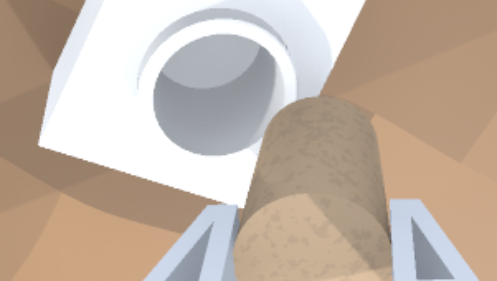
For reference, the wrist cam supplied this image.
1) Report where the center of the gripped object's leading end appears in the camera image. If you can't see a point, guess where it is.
(320, 147)

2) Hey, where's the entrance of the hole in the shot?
(219, 95)

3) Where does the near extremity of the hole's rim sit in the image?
(199, 37)

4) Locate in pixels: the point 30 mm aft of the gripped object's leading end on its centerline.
(312, 260)

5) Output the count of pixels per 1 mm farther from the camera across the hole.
5.1

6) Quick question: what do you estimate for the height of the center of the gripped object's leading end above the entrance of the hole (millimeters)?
2.9 mm

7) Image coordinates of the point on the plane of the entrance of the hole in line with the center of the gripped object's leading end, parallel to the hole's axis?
(317, 139)

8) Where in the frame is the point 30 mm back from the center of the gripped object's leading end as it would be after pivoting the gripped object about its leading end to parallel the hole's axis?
(359, 239)

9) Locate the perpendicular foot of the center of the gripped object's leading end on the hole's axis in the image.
(221, 102)

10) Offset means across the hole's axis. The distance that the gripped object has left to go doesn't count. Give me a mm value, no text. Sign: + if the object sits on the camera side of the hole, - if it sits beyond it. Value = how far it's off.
-15.3

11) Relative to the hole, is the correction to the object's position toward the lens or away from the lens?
Toward the lens

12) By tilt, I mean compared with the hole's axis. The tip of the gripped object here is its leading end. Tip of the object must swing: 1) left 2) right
1

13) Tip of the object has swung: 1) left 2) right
2

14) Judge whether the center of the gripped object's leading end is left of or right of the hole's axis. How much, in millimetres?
right, 14.3 mm

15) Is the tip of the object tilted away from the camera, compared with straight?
No

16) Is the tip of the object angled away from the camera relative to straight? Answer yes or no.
no
